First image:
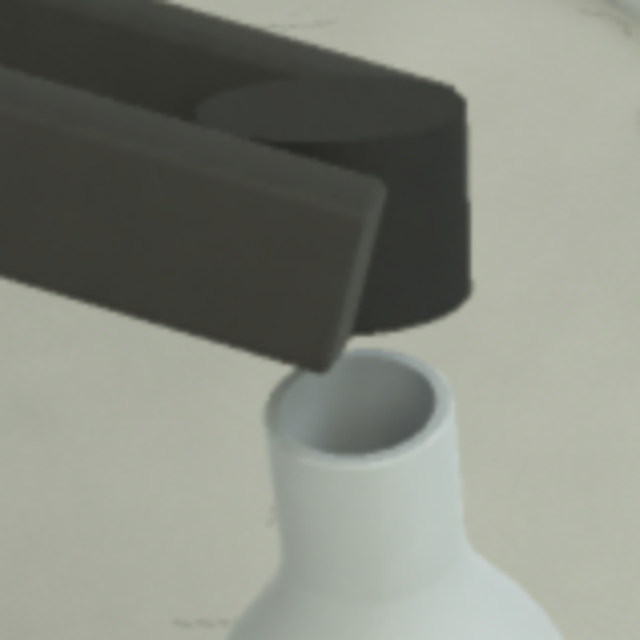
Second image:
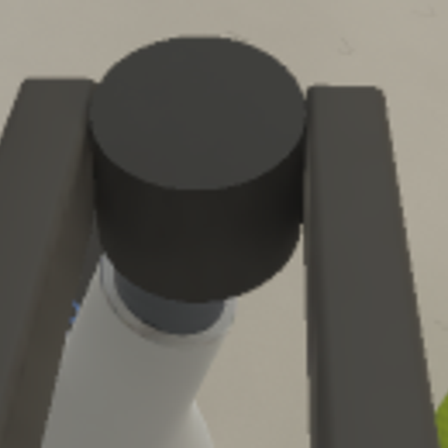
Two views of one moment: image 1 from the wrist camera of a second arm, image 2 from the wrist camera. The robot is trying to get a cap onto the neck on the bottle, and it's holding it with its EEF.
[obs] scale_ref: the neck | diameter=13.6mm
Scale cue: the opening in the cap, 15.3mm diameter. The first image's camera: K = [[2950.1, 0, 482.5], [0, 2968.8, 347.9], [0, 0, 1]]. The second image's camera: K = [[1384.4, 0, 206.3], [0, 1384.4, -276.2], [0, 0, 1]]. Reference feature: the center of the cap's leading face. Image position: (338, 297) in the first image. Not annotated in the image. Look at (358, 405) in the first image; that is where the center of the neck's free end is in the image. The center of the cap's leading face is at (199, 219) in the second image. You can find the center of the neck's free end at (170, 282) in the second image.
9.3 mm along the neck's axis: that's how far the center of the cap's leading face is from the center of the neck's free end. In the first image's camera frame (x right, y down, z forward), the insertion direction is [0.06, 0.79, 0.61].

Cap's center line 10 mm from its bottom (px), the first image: (333, 155)
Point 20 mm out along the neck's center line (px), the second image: (240, 130)
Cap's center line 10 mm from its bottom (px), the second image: (198, 136)
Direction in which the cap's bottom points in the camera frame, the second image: [0.01, 0.88, 0.47]
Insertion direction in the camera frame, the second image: [-0.32, 0.84, 0.44]
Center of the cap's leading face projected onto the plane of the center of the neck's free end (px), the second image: (167, 287)
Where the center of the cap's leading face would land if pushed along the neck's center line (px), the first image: (350, 403)
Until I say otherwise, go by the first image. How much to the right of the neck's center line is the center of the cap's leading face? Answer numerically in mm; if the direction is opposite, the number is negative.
-0.5
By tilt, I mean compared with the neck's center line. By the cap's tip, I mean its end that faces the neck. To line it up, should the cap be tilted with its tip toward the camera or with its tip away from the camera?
Tilt it 19° with its tip away from the camera.
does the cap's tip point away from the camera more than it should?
no
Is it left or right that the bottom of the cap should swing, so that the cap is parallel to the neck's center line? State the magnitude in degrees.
Right, 4°
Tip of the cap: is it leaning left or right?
Left.
